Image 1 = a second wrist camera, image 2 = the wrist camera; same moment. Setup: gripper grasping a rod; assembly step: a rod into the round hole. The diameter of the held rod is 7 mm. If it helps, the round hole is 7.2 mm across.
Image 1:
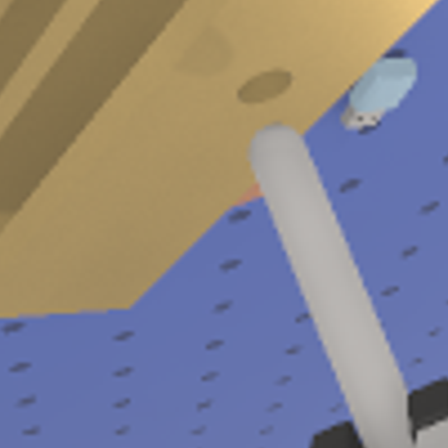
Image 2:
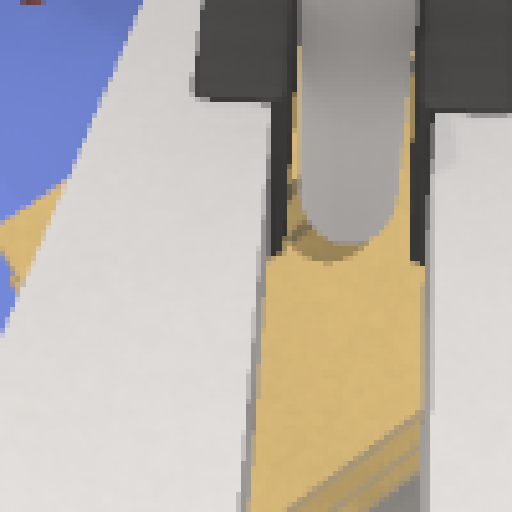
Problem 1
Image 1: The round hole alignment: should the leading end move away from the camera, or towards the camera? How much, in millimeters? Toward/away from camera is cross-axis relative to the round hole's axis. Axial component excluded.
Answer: 0.6 mm away
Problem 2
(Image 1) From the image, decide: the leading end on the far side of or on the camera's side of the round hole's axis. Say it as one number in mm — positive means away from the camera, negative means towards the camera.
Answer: -0.6
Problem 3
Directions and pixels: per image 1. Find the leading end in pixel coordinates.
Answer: [267, 129]
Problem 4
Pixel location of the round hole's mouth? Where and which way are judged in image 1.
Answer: [265, 87]
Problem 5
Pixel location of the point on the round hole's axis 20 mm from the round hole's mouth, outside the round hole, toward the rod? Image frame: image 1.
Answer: [324, 230]
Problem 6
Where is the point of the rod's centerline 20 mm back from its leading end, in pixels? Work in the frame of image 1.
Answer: [327, 275]
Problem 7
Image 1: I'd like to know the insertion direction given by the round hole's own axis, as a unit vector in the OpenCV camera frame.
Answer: [-0.37, -0.91, 0.20]
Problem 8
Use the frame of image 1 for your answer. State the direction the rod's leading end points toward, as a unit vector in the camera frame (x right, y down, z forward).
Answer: [-0.37, -0.91, 0.20]
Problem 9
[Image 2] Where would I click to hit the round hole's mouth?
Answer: [327, 213]
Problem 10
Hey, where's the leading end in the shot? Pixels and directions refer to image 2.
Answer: [348, 205]
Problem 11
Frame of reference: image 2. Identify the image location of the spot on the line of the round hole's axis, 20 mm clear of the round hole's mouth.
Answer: [329, 138]
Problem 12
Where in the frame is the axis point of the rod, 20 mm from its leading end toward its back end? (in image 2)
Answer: [352, 128]
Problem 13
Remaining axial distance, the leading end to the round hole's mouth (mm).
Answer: 5.5 mm
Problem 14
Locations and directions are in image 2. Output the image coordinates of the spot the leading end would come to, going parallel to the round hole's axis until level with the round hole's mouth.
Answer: [347, 224]
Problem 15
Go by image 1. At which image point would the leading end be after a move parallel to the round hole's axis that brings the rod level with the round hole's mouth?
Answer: [252, 90]
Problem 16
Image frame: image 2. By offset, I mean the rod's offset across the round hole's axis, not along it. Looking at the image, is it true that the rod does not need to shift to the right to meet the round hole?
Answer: Yes
